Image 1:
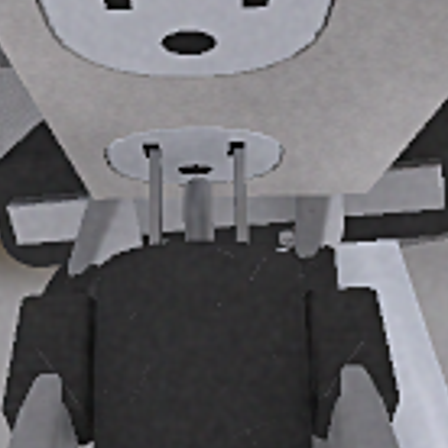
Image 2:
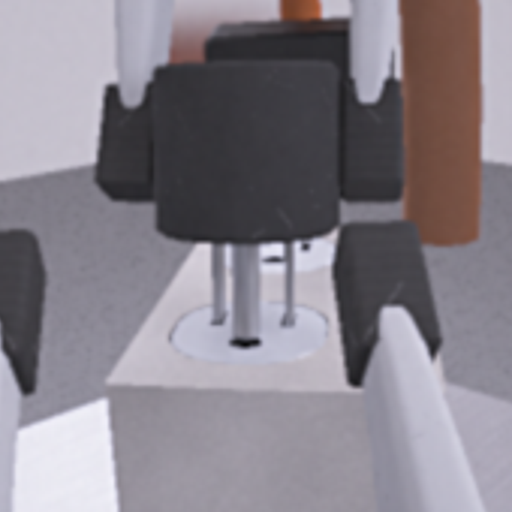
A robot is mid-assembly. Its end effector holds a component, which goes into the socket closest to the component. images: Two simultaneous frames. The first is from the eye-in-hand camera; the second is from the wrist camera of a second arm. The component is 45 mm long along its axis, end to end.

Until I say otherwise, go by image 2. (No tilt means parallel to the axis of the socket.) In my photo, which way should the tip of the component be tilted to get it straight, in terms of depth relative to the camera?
Away from the camera

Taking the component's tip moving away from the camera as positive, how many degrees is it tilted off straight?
-7°
